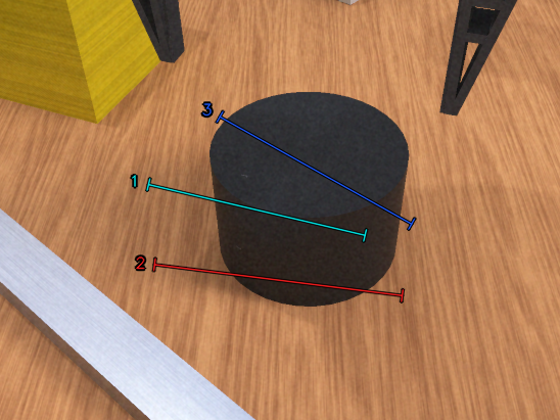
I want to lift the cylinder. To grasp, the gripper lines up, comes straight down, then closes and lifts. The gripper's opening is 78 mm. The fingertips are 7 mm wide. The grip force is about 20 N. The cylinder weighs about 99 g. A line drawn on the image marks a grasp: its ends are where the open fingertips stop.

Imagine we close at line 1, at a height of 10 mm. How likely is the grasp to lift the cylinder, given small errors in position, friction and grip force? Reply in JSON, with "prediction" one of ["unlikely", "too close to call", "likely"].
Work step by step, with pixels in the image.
Open fingertips: (148, 184) and (364, 235)
Way in: a finger hits the cylinder at (376, 161).
Answer: {"prediction": "unlikely"}
